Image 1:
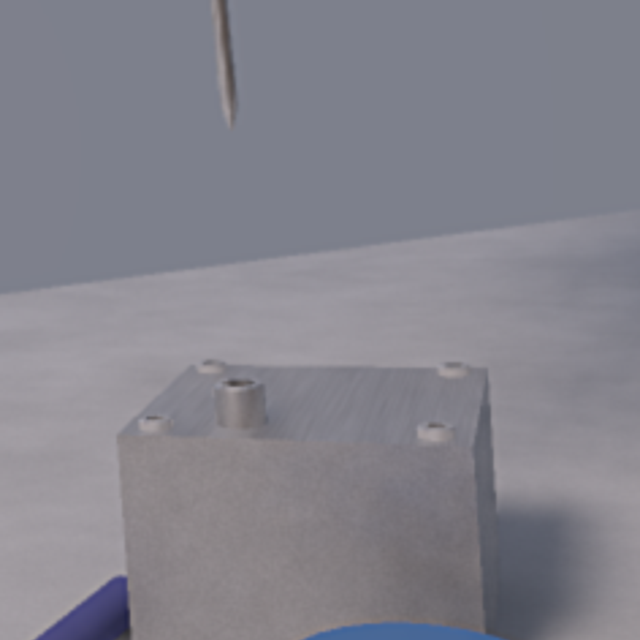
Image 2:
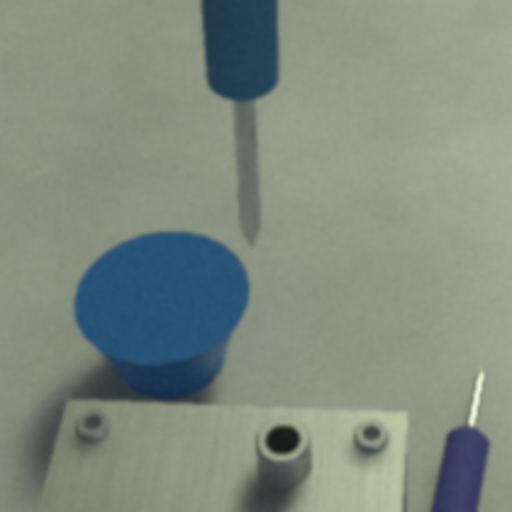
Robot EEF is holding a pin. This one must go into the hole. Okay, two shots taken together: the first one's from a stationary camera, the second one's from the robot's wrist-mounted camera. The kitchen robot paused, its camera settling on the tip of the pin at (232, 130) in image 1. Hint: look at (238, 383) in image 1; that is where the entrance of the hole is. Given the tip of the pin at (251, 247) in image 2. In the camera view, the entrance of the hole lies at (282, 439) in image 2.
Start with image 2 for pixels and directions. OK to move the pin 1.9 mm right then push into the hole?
Yes. It's already straight, so go ahead.
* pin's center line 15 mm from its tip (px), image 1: (222, 41)
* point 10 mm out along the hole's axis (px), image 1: (234, 324)
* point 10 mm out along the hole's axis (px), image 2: (279, 400)
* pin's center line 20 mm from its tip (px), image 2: (246, 140)
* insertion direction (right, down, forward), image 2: [-0.02, 0.75, 0.66]
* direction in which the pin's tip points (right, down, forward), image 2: [-0.05, 0.75, 0.66]
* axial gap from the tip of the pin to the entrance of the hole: 43.1 mm
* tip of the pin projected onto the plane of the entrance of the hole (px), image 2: (270, 436)
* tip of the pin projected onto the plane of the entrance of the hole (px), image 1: (249, 383)
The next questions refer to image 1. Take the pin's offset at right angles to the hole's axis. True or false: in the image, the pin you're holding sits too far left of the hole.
False
